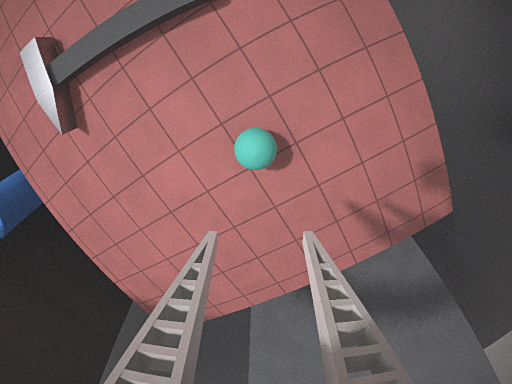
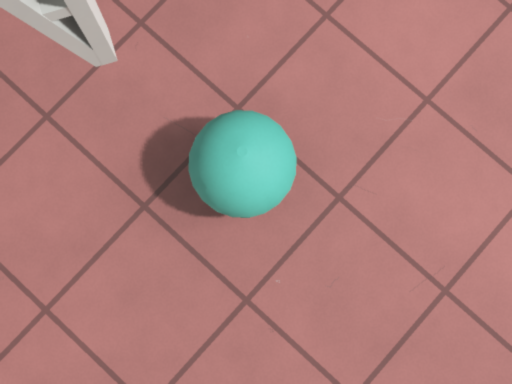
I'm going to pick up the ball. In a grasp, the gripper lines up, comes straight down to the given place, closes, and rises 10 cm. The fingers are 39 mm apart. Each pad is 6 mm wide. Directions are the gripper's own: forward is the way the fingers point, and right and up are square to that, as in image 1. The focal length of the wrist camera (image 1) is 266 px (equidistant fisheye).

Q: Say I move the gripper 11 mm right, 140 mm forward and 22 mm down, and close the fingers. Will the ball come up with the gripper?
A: No
